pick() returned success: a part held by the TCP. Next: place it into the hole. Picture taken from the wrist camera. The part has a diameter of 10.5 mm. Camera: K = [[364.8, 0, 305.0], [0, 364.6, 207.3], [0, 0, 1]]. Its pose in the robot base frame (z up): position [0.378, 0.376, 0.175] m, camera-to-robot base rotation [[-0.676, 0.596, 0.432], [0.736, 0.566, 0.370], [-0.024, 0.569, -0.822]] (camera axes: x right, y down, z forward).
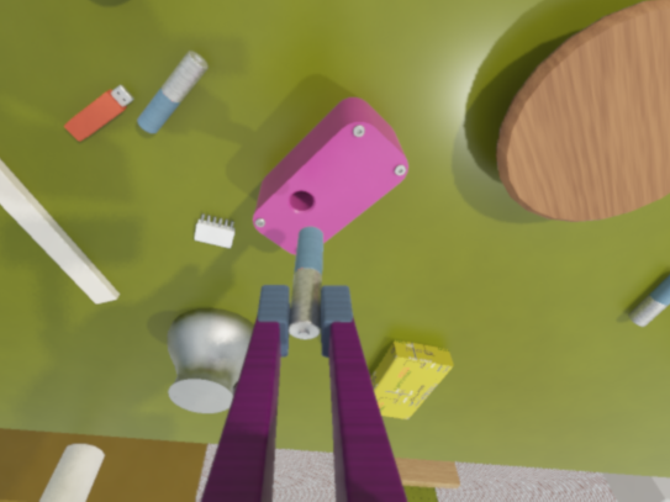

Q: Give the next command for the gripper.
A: Swing the part's tail end 6° closer to the camera, pivoting on its leading end. Move the part 0.46 cm left and 0.11 cm farther from the camera. Then guide it straight in.
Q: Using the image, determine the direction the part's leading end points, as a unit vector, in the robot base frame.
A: [-0.10, -0.04, -0.99]
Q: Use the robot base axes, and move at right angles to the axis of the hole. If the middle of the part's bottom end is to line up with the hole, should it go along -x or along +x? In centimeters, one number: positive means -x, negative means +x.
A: -0.39
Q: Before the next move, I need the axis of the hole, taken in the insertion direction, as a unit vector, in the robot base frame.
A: [0.00, 0.00, -1.00]
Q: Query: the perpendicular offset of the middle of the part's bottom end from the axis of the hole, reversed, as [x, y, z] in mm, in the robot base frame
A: [3.9, -2.8, 0.0]
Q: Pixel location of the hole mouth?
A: (301, 202)
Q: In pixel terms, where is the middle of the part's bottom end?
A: (310, 234)
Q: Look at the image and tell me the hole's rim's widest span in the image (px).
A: 25
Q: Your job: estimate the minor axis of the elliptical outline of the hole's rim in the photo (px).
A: 20
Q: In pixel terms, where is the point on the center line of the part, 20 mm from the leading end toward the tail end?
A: (308, 272)
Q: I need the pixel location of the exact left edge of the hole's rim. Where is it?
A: (289, 201)
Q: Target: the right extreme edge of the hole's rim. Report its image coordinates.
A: (313, 202)
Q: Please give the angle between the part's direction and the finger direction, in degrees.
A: 10
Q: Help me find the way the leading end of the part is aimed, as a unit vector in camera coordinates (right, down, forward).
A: [0.06, -0.65, 0.76]
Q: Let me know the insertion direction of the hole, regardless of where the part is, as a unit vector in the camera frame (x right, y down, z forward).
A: [0.02, -0.57, 0.82]
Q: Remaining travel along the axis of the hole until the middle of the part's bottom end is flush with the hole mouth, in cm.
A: 2.57 cm
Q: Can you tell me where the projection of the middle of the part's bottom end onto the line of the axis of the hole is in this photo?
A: (299, 236)
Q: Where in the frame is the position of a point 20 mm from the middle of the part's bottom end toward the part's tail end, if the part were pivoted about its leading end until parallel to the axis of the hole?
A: (310, 269)
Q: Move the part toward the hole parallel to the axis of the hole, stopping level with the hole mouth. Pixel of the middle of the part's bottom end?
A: (311, 200)
